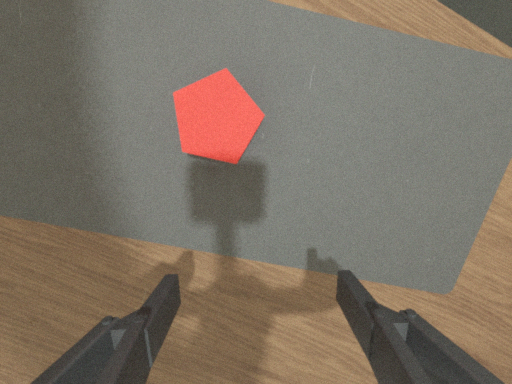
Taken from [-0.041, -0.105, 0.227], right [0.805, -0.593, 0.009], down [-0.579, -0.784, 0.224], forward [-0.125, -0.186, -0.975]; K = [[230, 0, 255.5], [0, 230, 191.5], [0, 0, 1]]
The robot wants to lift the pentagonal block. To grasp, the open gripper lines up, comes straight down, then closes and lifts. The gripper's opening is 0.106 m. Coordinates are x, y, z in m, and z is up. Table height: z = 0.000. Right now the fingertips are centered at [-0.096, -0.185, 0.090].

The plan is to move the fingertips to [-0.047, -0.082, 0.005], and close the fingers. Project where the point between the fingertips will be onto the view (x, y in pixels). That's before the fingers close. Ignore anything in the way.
[233, 123]

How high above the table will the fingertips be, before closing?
0.005 m

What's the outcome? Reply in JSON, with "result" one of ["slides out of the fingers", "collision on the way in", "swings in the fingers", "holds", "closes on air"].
{"result": "holds"}
